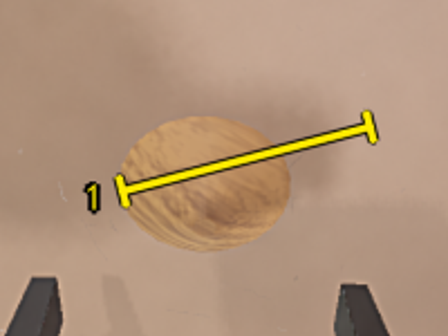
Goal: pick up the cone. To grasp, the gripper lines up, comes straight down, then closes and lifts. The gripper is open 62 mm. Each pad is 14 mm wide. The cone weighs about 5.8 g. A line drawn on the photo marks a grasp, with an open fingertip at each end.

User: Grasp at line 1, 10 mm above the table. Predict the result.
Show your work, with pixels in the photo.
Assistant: Open fingertips: (122, 191) and (369, 126)
Way in: clear.
The fingers overlap it by 3 mm from their tips.
They meet a corner or a slope.
That's too steep for friction to hold.
Answer: It slips out as the fingers close.
